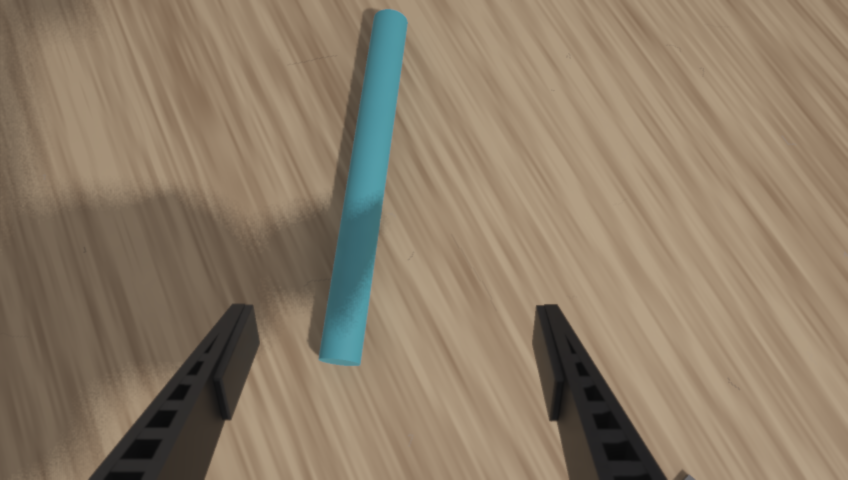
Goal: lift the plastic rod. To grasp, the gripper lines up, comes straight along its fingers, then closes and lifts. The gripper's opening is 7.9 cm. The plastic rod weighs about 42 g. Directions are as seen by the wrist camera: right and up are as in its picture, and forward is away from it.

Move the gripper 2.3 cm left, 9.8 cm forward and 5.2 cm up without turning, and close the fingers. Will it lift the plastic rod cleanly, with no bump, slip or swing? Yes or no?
No

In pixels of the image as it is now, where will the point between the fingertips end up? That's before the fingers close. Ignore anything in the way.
[354, 176]

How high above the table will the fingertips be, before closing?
2.6 cm

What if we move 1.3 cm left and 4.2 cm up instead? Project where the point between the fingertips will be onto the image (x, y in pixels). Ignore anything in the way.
[348, 177]
